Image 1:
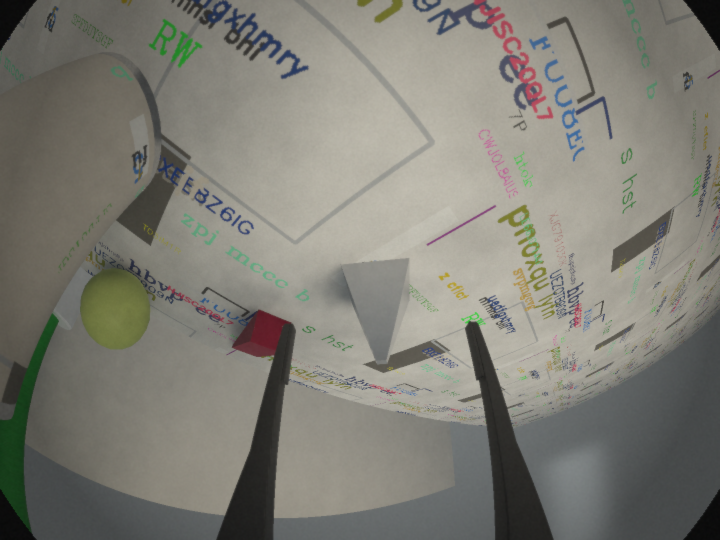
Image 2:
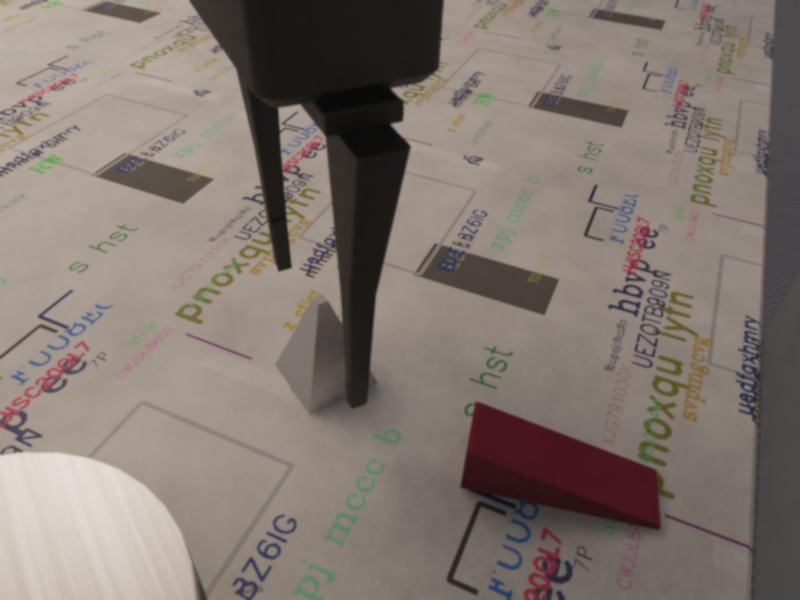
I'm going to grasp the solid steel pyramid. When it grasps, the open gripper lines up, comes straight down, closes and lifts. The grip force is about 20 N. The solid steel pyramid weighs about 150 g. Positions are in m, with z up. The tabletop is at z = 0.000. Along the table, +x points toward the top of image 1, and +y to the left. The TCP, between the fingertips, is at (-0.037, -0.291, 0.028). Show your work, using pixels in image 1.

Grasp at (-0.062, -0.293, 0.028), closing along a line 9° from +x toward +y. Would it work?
Open fingertips: (376, 309) and (388, 375)
Their height above the table: 0.028 m
Way in: clear.
The fingers overlap it by 0.017 m from their tips.
Width at the pads: 0.014 m
Once gripped, the pads press on it about 20° from head-on.
Weight: about 150 g
Center of mass: (379, 302), 0.000 m horizontally from the middle of where it's gripped
The pads can hold that.
Answer: Yes
